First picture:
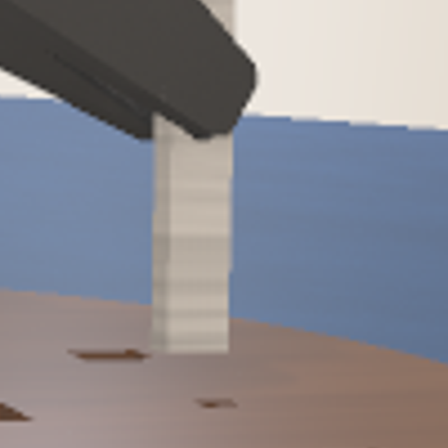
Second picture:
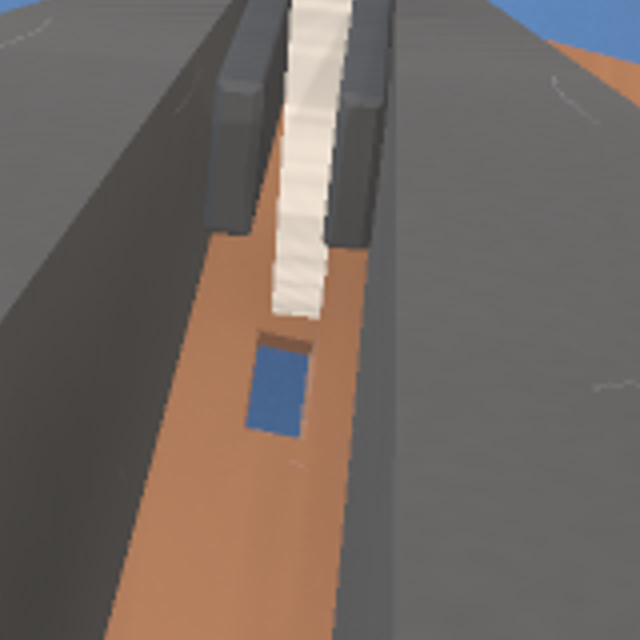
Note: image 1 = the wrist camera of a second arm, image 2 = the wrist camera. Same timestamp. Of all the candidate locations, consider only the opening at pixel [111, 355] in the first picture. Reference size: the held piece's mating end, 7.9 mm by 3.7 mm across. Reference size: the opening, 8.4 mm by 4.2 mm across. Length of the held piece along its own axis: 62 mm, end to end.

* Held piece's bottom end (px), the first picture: (189, 350)
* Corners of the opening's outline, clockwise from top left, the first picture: (68, 352), (134, 350), (153, 358), (86, 360)
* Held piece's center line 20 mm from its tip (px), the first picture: (193, 171)
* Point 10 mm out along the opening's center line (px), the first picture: (119, 266)
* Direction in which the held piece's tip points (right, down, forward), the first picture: [-0.01, 0.99, 0.12]
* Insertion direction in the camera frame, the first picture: [-0.08, 0.96, 0.26]
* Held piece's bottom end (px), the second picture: (301, 273)
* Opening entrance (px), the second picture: (281, 383)
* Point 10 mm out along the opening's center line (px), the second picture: (309, 315)
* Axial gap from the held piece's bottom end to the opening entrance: 0 mm
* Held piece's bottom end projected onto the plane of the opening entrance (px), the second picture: (300, 276)
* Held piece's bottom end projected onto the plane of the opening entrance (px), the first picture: (188, 354)

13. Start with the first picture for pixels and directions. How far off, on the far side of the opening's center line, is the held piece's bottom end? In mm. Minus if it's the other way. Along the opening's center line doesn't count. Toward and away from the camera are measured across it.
5

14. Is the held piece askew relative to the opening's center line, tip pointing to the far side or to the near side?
Near side

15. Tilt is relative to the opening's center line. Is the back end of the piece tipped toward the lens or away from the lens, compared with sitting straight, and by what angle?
Away from the lens, 7.9°

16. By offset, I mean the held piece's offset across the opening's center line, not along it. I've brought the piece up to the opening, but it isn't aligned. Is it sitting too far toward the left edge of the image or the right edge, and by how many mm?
The right edge, 9 mm

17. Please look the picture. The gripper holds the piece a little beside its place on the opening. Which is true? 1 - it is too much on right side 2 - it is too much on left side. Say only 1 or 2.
1

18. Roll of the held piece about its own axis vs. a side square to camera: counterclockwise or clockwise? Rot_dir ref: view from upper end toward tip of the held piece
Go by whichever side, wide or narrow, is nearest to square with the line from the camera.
Counterclockwise

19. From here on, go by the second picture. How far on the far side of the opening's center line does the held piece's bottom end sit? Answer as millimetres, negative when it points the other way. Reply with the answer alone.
10
